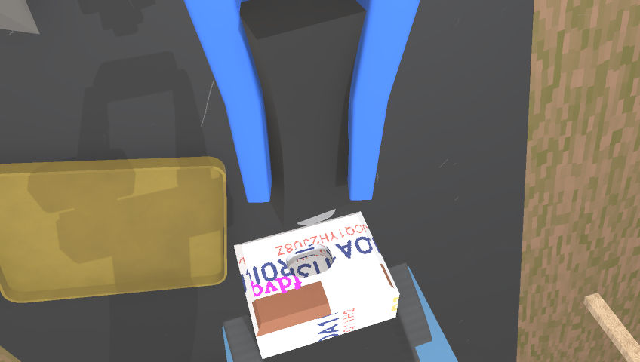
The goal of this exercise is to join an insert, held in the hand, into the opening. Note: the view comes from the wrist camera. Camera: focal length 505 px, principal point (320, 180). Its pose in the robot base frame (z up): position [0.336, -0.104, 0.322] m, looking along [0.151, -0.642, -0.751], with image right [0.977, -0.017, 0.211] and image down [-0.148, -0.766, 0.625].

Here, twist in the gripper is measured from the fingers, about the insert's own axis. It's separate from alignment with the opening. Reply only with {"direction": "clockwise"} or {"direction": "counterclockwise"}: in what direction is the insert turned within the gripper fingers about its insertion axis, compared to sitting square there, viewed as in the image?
{"direction": "counterclockwise"}
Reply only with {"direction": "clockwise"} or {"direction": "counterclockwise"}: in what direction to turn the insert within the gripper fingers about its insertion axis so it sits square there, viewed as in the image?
{"direction": "clockwise"}
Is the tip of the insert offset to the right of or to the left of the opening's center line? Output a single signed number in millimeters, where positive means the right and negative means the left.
1.8
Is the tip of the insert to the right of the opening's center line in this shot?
Yes
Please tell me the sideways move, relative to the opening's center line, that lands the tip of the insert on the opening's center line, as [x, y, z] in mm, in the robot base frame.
[-2.4, -0.6, 3.9]
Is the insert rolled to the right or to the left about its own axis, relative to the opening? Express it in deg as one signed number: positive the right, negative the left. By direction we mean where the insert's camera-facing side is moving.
7
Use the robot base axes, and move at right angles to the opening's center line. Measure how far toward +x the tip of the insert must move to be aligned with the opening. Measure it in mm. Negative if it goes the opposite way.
-2.4
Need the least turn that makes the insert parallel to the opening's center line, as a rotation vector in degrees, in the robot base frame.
[0, 0, 0]
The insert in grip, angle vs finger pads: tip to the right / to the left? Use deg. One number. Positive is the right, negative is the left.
1
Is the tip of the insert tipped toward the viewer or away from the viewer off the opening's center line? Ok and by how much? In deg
0 degrees
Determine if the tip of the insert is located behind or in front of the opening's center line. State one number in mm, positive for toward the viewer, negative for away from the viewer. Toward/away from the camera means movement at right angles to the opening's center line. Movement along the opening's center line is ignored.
-4.3
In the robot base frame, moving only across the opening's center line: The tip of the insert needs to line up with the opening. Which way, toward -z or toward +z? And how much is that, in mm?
3.9 mm +z
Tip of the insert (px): (312, 209)
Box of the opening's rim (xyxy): [286, 243, 332, 277]
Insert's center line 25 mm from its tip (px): (307, 140)
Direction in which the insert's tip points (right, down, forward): [0.03, 0.67, 0.74]
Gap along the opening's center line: 17.2 mm
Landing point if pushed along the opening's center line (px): (314, 247)
